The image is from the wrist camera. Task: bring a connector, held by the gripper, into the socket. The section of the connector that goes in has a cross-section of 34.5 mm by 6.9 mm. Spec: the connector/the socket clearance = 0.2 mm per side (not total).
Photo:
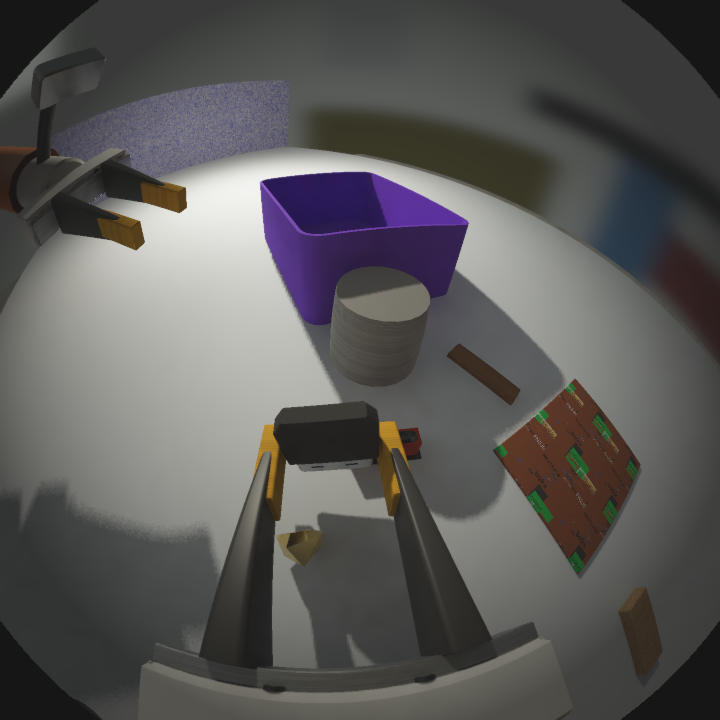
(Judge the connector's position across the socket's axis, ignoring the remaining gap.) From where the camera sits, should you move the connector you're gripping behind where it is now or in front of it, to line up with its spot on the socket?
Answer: Behind
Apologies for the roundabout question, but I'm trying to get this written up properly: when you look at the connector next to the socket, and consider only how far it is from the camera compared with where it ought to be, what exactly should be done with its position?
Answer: Move it farther from the camera
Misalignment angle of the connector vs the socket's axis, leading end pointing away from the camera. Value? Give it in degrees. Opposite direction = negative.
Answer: -2
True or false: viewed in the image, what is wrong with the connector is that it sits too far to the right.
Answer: False
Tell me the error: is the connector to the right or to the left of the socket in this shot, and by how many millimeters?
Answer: To the left, 21.4 millimeters
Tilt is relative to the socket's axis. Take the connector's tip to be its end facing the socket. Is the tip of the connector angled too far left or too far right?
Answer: Too far right
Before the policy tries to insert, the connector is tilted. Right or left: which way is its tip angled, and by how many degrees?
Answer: Right, 7 degrees
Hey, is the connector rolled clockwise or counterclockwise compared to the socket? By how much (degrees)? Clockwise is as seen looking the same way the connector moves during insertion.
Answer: 2 deg clockwise
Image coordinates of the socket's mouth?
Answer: (384, 439)
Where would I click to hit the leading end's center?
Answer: (335, 463)
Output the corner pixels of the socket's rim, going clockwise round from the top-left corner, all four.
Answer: (349, 435), (415, 429), (419, 441), (350, 448)
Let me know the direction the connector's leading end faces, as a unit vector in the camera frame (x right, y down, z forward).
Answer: [0.04, 0.75, 0.67]
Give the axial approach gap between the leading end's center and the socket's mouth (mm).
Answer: 2.1
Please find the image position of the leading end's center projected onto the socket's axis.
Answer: (385, 437)
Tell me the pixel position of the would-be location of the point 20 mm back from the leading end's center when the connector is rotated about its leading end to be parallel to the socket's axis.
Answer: (335, 444)
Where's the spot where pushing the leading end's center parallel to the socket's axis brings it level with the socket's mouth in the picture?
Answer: (335, 465)
